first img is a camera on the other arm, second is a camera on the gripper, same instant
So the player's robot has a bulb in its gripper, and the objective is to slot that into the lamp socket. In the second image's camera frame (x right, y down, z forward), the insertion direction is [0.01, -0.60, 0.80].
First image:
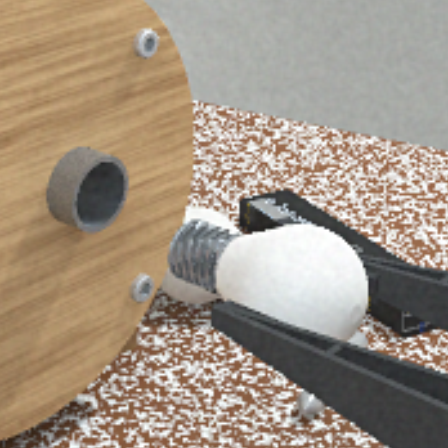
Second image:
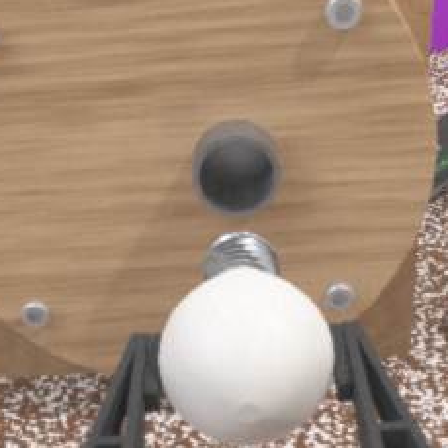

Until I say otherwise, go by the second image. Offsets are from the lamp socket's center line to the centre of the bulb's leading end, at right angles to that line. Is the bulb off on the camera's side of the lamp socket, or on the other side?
the other side
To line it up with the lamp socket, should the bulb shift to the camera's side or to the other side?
the camera's side
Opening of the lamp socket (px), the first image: (100, 194)
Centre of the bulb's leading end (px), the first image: (187, 247)
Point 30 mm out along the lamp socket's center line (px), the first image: (201, 233)
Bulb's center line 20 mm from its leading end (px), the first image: (259, 276)
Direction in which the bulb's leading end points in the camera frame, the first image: [-0.79, -0.23, 0.57]
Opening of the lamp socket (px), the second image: (236, 177)
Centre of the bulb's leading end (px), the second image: (240, 262)
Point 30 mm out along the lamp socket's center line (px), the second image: (240, 251)
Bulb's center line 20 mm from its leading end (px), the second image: (244, 322)
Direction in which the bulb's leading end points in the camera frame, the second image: [0.01, -0.60, 0.80]
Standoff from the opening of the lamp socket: 26 mm
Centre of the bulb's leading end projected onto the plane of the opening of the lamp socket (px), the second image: (237, 198)
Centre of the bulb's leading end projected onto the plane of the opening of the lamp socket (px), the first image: (100, 213)
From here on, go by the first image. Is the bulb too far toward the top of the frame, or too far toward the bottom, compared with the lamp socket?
Too far toward the bottom
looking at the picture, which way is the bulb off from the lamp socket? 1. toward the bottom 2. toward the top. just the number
1
